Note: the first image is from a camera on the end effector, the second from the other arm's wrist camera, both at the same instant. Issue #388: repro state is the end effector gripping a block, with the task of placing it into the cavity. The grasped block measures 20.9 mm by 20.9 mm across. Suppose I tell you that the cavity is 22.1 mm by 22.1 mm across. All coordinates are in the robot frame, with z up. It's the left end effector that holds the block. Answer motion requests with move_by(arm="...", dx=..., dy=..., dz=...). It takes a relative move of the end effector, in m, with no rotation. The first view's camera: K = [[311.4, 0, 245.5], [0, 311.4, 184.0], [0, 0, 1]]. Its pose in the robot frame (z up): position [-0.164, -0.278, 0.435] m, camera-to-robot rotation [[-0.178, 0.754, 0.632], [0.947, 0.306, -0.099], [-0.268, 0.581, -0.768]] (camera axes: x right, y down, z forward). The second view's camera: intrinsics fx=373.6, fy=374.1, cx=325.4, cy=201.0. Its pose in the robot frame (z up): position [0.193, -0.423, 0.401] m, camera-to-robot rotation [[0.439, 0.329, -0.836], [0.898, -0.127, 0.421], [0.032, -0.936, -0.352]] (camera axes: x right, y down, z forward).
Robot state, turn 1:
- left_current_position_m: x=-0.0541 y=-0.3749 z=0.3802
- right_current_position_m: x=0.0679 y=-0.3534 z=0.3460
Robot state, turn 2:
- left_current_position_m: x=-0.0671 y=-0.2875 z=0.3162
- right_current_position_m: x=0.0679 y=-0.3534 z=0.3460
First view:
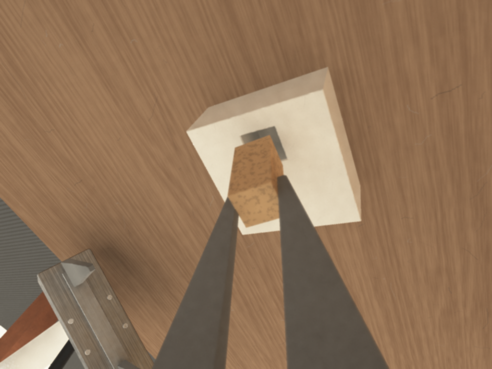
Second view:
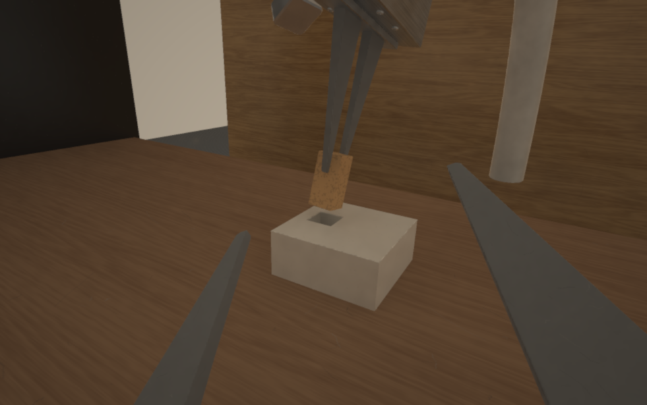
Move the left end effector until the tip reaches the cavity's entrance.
move_by(arm="left", dx=0.0003, dy=0.0002, dz=-0.0108)
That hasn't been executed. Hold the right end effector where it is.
move_by(arm="right", dx=0.0000, dy=0.0000, dz=0.0000)
